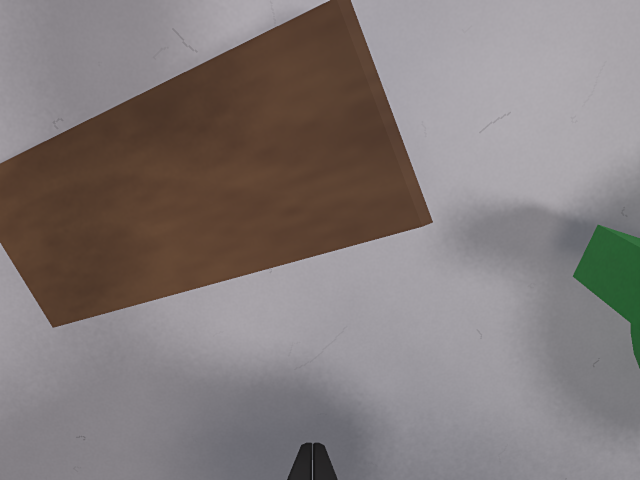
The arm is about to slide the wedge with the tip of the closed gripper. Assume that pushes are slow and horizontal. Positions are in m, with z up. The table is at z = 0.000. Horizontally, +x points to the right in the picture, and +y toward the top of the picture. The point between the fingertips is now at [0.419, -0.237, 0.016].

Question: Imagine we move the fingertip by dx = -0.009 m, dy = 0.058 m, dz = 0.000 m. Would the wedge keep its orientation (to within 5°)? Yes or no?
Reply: No

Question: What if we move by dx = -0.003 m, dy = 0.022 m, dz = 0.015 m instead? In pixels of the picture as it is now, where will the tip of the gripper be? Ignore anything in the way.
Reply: [295, 402]
